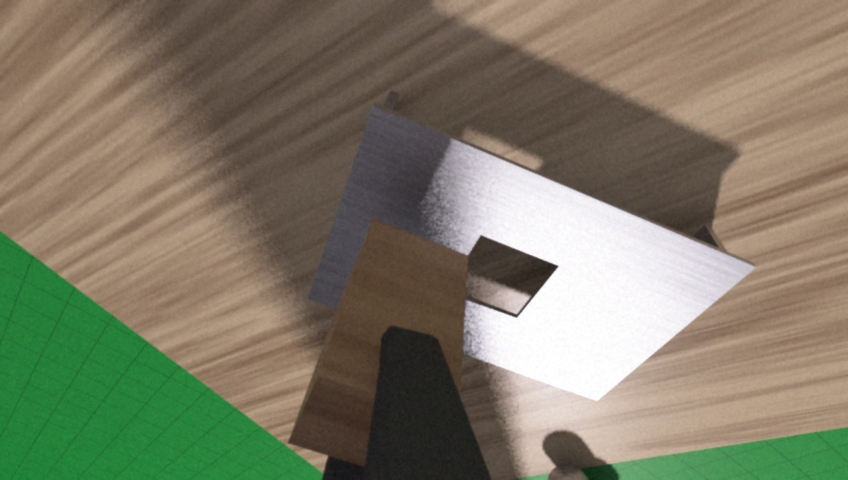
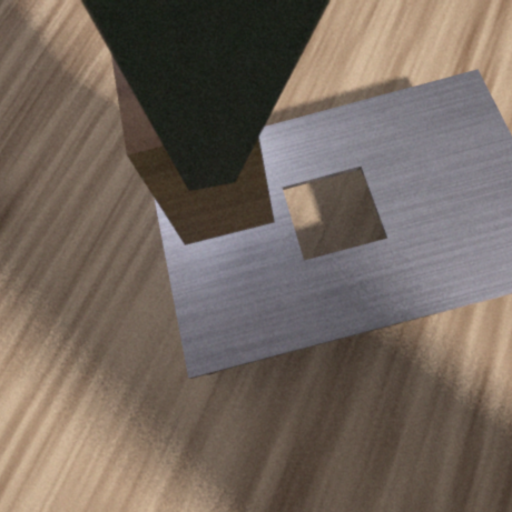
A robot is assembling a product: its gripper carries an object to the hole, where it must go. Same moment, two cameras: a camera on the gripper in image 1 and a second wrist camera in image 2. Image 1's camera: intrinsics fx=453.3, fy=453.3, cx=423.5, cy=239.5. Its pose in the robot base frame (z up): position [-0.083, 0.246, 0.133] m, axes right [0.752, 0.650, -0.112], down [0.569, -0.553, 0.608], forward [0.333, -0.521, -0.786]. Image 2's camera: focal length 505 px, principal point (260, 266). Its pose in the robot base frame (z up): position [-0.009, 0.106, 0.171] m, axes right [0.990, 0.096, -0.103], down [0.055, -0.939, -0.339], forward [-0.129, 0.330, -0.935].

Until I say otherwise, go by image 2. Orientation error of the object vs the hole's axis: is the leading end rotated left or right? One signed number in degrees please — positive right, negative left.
0.0
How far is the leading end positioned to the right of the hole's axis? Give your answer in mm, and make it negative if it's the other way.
-33.4
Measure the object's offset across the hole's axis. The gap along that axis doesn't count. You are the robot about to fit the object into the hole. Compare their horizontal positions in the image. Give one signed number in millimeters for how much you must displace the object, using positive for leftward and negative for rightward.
-33.4 mm
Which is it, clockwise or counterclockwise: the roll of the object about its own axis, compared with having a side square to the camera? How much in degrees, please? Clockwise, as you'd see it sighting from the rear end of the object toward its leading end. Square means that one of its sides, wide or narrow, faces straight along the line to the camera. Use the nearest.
6.7 deg clockwise
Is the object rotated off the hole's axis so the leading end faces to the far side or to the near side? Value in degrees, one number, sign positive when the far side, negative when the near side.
0.0
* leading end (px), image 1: (403, 271)
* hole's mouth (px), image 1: (500, 279)
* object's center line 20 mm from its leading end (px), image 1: (391, 326)
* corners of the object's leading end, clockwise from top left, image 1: (373, 217), (468, 255), (429, 316), (344, 285)
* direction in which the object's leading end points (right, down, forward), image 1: [0.11, -0.61, 0.79]
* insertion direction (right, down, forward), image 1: [0.11, -0.61, 0.79]
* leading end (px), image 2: (220, 194)
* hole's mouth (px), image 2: (333, 212)
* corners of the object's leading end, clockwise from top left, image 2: (169, 167), (254, 146), (274, 222), (184, 245)
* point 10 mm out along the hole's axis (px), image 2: (334, 197)
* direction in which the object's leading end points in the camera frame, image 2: [0.10, 0.34, 0.94]
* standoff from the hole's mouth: 19.2 mm
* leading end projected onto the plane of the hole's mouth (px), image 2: (230, 221)
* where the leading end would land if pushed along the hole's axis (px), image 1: (412, 229)
